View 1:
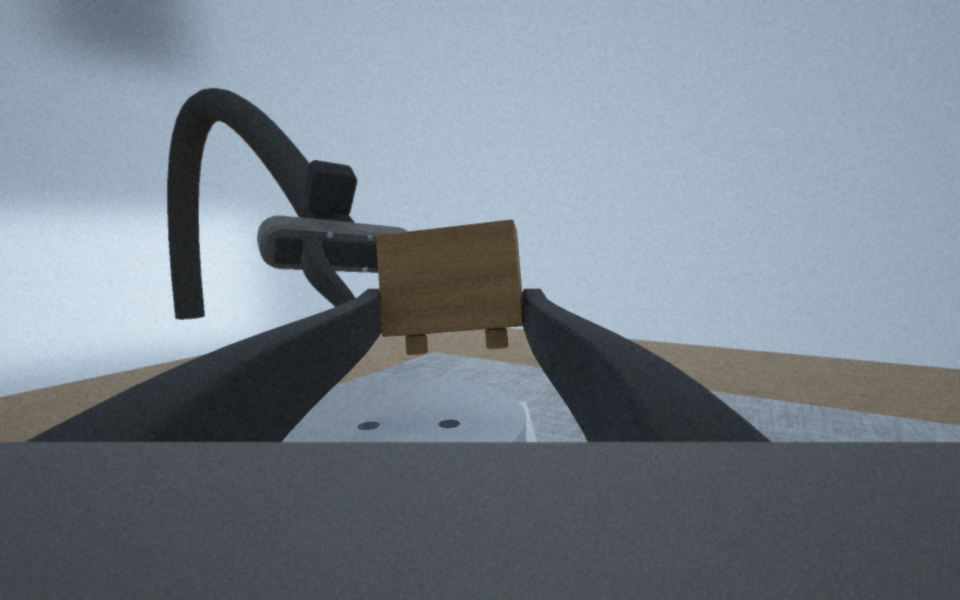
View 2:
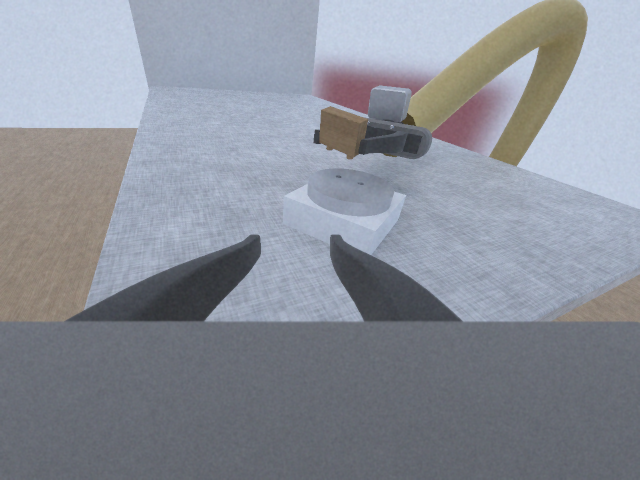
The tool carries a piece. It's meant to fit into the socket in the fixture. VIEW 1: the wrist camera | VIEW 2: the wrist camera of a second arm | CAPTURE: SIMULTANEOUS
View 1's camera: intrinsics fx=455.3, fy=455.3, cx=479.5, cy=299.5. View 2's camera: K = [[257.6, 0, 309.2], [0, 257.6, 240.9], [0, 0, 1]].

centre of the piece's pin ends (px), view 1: (456, 351)
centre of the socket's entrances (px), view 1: (408, 424)
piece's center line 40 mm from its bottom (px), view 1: (448, 233)
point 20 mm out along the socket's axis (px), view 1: (406, 367)
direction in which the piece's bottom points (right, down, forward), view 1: [0.08, 0.99, -0.08]
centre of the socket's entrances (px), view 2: (349, 180)
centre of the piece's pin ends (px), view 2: (339, 153)
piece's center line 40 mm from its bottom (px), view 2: (344, 114)
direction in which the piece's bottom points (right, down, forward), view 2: [-0.03, 0.69, 0.72]
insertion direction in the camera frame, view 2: [-0.09, 0.82, 0.57]
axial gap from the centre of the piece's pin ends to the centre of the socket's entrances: 24.9 mm
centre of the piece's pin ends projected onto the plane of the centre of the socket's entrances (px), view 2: (335, 175)
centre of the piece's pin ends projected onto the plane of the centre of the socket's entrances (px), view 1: (459, 423)
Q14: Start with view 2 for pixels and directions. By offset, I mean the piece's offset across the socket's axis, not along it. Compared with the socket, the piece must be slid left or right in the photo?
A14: Right
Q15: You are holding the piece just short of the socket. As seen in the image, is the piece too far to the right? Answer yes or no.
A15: No
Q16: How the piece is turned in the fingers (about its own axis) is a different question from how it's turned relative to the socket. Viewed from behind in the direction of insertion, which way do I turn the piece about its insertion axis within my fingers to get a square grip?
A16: Anticlockwise
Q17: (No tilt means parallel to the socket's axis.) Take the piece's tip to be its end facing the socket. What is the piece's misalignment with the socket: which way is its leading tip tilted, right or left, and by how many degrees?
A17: Right, 1.8 degrees
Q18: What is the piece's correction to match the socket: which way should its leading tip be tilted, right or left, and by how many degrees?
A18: Left, 1.8 degrees
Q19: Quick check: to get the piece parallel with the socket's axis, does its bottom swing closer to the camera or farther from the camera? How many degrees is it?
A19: closer, 11.9°
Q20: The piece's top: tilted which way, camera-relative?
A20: Toward the camera.
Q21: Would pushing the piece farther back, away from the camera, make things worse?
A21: Yes
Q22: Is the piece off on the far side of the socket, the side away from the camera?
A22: Yes
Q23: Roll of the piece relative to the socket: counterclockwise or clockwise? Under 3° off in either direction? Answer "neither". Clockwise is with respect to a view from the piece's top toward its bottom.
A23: clockwise
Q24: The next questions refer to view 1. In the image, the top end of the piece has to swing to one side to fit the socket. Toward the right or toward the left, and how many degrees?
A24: Toward the right, 1.7°
